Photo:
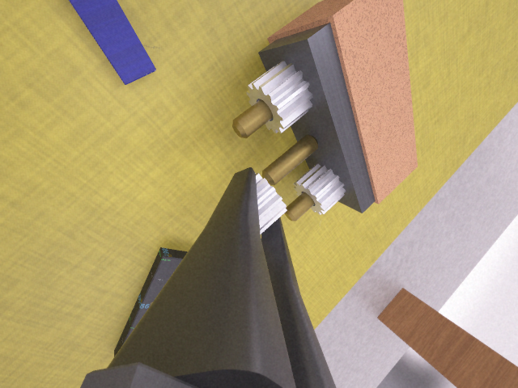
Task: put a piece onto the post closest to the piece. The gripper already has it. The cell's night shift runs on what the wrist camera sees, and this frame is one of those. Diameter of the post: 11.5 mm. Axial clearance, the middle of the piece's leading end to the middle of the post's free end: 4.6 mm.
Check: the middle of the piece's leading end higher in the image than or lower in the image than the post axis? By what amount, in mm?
6.3 mm lower

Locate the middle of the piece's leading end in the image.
(269, 191)

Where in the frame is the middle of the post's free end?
(266, 180)

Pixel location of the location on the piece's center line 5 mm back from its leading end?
(262, 197)

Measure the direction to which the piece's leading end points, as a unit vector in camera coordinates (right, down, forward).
[0.75, -0.64, 0.18]

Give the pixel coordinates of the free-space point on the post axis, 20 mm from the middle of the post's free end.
(240, 201)

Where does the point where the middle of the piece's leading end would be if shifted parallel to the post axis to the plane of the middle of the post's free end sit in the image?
(275, 186)

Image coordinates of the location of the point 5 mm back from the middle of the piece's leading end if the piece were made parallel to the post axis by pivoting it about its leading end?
(262, 197)

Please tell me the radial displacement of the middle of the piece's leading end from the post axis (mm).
9.0
